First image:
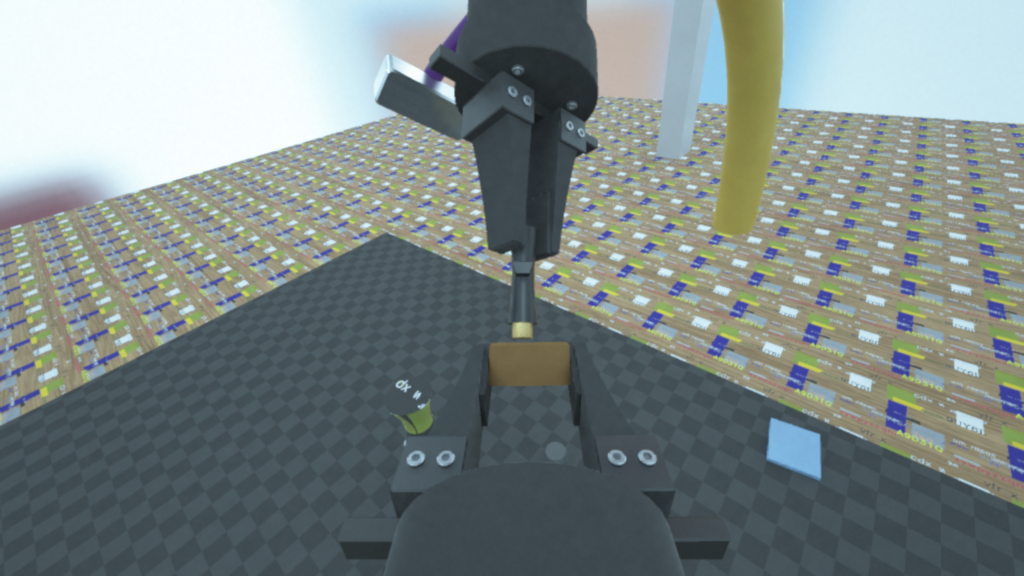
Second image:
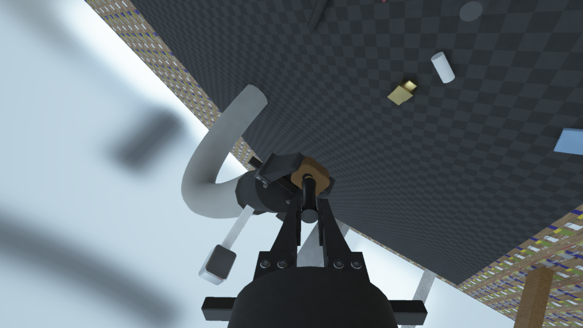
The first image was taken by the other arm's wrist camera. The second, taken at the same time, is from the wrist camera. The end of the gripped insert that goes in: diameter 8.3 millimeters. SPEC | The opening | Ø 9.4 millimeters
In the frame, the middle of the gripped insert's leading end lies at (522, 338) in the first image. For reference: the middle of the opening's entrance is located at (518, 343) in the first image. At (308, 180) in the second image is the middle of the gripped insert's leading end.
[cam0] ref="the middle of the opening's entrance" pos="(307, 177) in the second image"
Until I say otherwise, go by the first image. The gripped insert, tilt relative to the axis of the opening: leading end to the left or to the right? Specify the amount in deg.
Left, 1°
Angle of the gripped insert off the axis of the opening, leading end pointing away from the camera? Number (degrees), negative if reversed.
-2
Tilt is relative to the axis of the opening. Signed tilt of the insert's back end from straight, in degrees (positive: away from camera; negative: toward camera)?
+2°
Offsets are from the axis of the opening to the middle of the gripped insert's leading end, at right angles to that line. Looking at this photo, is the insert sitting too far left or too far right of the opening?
It's sitting too far right.
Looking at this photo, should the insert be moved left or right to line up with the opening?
It should be moved left.
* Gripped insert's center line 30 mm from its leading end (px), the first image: (523, 268)
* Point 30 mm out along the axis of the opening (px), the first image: (517, 272)
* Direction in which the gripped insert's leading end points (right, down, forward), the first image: [-0.02, 0.97, -0.23]
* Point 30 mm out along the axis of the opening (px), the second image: (305, 198)
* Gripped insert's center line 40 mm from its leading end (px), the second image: (309, 209)
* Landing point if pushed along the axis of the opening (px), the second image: (308, 178)
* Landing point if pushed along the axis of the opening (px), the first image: (522, 343)
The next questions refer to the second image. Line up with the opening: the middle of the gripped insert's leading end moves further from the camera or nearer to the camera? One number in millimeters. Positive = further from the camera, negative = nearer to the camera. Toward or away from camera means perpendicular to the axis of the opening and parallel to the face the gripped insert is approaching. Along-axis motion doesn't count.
-1
